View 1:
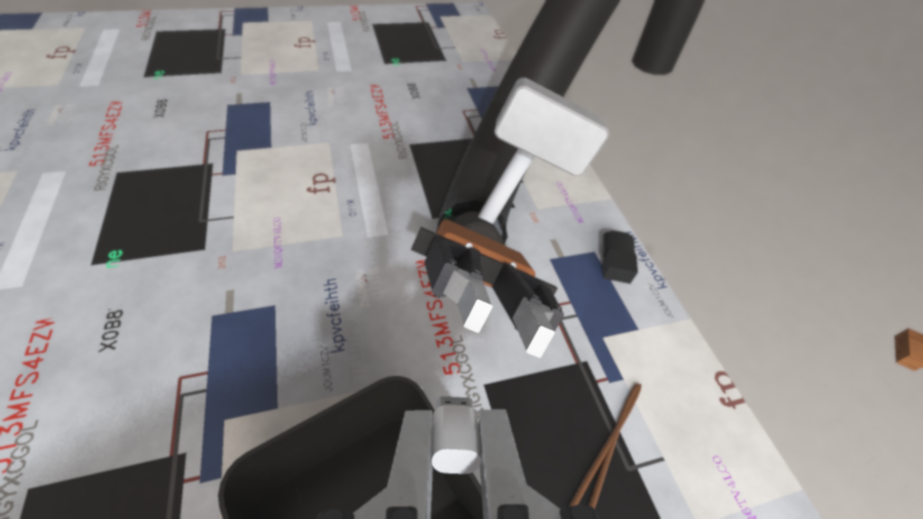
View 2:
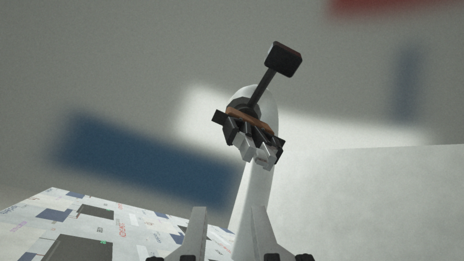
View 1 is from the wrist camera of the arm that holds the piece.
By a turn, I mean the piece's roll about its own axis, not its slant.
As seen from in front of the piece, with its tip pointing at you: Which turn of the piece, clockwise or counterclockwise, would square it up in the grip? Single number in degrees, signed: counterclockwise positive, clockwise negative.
-5
